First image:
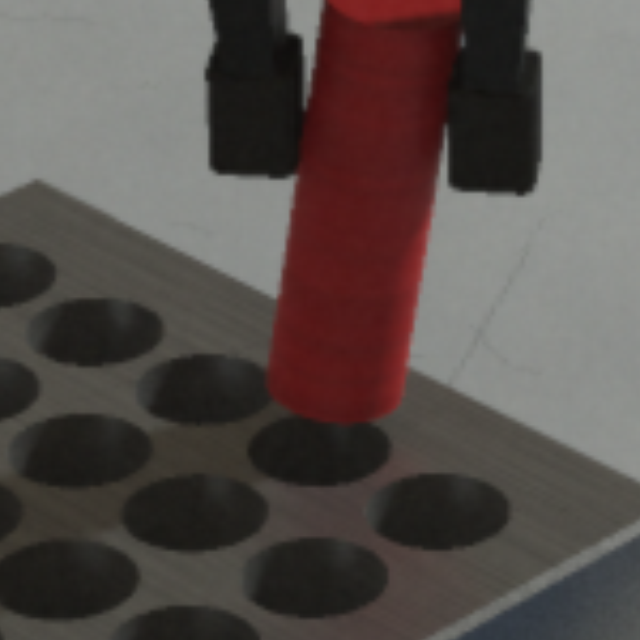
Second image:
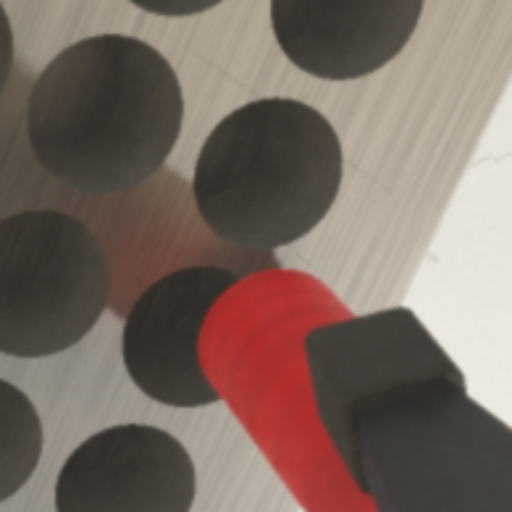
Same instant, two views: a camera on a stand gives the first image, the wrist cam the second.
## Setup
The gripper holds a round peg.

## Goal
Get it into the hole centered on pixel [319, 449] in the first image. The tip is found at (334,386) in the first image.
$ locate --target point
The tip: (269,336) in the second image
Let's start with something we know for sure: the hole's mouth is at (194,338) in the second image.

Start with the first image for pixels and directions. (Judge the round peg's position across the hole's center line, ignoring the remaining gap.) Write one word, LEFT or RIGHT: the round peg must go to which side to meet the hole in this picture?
LEFT
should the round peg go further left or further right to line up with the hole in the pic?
further left
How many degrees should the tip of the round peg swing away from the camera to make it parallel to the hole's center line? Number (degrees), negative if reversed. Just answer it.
-1.4
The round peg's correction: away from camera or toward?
Toward the camera.
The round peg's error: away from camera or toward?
Away from the camera.
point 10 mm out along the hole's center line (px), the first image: (319,382)
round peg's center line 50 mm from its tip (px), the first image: (387,51)
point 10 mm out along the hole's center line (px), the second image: (221,366)
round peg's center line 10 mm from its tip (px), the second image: (302,374)
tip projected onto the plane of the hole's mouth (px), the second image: (255,323)
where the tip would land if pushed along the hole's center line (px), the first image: (334,418)
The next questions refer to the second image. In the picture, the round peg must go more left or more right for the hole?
More left
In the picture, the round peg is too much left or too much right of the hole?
Too much right
